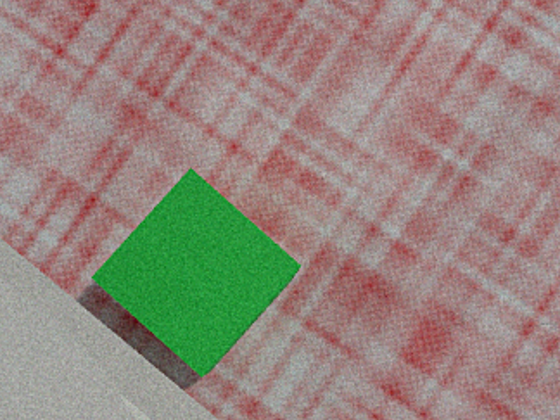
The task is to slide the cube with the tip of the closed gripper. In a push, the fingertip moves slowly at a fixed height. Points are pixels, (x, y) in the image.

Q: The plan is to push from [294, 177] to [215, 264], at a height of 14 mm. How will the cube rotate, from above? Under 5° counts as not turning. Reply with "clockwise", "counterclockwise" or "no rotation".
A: no rotation
